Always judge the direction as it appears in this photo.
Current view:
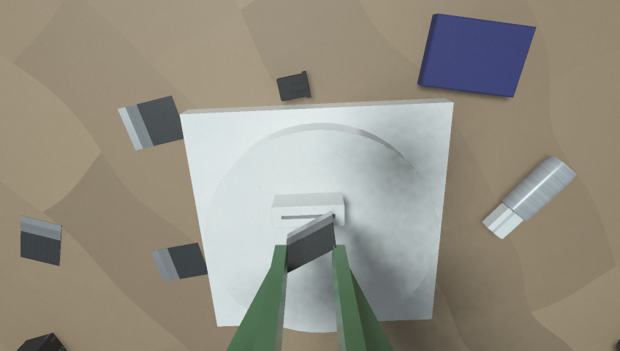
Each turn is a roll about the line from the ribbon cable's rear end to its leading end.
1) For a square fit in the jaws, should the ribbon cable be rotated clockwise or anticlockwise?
Clockwise
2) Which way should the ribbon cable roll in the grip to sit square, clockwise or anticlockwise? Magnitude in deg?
31 degrees clockwise
